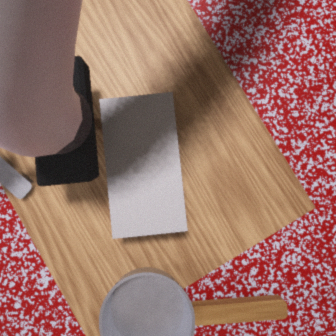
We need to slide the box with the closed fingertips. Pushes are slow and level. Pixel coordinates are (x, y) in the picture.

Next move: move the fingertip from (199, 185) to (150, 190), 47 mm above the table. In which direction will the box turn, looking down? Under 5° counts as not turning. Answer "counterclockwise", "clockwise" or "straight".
clockwise

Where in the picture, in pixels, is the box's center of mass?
(143, 162)

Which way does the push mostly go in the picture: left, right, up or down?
left
